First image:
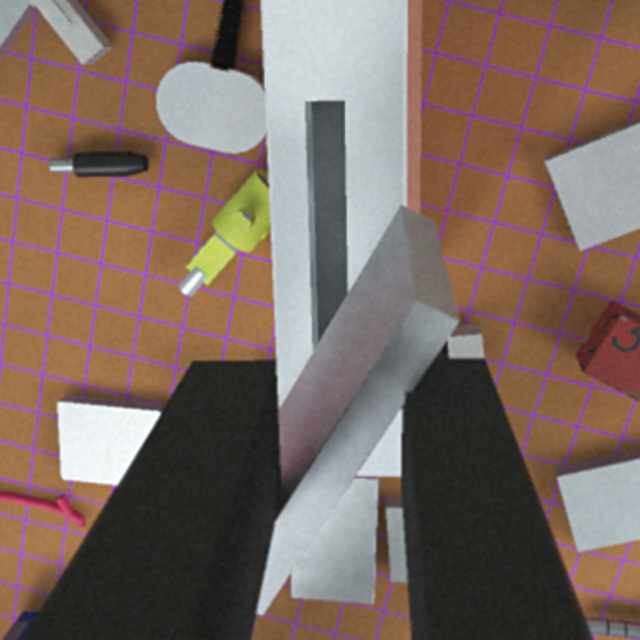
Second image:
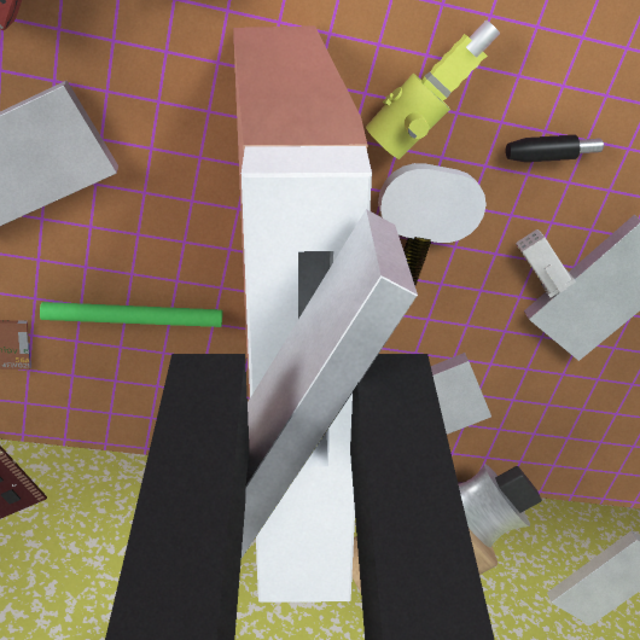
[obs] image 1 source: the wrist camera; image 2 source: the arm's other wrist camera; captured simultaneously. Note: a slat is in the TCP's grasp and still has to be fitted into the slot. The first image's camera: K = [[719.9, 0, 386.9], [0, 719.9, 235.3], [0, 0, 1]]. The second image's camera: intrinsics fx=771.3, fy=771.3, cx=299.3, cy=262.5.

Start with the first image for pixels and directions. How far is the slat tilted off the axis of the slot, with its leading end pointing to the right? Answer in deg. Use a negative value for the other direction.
-3
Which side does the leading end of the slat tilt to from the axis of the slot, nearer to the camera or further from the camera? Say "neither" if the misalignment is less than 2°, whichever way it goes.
Nearer
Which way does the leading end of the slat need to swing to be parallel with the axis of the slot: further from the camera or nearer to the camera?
Further
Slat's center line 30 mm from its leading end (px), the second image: (305, 408)
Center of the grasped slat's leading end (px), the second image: (306, 335)
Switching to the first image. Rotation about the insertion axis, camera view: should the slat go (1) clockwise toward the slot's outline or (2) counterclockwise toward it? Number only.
2
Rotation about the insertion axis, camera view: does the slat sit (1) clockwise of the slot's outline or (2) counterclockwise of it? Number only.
1
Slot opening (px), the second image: (314, 368)
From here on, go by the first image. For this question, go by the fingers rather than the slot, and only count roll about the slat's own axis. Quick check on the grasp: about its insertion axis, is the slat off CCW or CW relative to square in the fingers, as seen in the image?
CW
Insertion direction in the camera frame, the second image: [-0.01, -0.49, 0.87]
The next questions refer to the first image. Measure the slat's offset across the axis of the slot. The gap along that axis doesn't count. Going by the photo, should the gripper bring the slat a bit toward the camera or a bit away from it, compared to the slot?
A bit toward the camera, 14.1 mm.
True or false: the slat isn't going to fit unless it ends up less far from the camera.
True
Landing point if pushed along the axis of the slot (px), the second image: (306, 315)
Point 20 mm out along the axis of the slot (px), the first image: (320, 292)
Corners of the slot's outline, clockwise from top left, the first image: (304, 100), (344, 100), (349, 402), (313, 402)
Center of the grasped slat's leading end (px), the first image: (338, 343)
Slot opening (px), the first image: (328, 259)
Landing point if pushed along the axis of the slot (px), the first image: (340, 328)
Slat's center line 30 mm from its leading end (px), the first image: (332, 444)
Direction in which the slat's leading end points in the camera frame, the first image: [-0.04, -0.39, 0.92]
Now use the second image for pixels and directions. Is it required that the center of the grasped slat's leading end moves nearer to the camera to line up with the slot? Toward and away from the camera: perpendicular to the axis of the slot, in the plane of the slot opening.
No
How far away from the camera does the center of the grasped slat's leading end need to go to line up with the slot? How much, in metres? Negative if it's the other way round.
0.0148
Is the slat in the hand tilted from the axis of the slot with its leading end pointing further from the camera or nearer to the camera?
Further
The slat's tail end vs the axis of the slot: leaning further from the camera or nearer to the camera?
Nearer
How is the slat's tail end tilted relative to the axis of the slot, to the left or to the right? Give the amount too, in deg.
Left, 1°
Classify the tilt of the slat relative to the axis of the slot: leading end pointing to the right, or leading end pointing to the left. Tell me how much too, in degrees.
Right, 1°
